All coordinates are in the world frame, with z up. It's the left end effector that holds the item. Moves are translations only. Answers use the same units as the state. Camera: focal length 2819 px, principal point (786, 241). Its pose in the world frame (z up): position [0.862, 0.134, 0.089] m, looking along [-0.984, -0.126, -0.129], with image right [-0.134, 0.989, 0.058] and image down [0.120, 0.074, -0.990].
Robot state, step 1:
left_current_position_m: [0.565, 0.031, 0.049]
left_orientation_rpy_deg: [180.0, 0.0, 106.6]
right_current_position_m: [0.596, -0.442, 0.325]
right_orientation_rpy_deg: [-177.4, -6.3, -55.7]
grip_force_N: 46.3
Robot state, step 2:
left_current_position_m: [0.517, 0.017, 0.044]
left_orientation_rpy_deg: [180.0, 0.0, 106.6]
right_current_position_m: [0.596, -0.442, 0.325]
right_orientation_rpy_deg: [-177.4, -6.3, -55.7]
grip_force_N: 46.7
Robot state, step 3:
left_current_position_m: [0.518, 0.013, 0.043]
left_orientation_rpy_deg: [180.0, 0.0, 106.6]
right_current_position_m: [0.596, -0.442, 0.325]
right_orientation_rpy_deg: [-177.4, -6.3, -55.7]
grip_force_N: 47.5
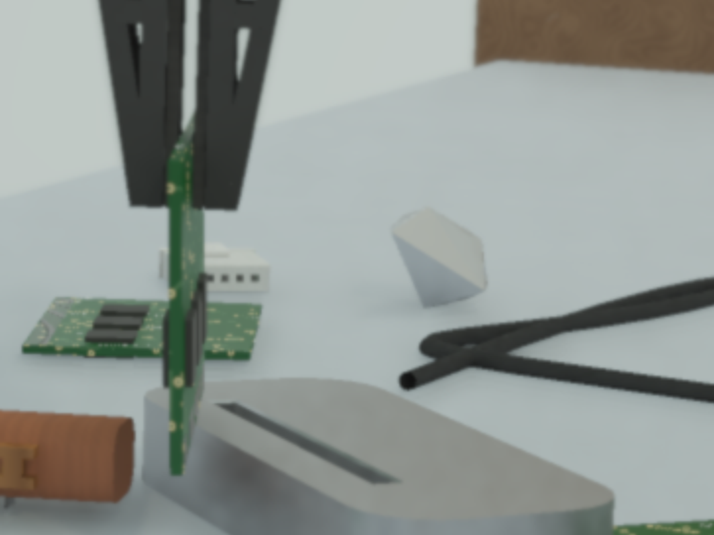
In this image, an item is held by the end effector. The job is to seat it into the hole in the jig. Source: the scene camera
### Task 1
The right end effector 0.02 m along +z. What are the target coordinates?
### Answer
[0.596, -0.442, 0.345]
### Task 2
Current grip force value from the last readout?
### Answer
47.5 N
